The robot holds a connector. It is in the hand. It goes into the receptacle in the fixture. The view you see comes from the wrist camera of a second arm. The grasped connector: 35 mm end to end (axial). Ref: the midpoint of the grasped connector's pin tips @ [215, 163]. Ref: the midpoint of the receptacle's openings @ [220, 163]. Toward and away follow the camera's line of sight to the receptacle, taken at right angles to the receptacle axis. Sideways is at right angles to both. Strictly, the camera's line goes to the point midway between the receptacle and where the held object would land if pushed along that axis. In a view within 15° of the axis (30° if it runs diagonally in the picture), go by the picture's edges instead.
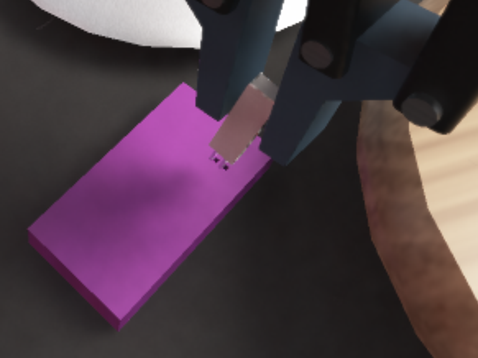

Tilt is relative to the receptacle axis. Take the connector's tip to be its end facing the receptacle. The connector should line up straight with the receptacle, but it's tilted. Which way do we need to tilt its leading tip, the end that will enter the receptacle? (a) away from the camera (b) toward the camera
b
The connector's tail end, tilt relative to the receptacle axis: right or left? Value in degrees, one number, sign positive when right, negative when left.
7
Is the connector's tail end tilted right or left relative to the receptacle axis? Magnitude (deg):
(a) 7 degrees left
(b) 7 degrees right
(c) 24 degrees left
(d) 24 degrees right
b
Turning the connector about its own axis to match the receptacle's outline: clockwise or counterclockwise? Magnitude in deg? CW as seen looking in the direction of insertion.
Unclear from this view: probably between 11 degrees clockwise and 19 degrees counterclockwise. I'd look again from closer, or from another side.
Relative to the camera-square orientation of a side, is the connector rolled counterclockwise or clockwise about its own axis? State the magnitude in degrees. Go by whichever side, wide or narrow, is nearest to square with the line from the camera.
Can't tell exactly from this view: probably between 18 degrees clockwise and 12 degrees counterclockwise. A closer look or another angle would help.
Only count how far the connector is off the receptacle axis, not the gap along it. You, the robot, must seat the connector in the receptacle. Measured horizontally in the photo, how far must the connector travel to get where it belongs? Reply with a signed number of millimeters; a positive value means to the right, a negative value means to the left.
+1 mm
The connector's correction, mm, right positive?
1 mm
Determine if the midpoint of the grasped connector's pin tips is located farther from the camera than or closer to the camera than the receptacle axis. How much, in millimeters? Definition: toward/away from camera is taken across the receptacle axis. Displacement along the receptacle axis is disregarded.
3 mm closer
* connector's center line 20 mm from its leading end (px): [243, 124]
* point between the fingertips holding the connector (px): [258, 116]
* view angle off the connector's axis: 28 degrees
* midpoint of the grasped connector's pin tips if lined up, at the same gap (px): [224, 154]
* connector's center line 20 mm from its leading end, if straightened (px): [232, 115]
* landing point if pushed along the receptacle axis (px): [212, 172]
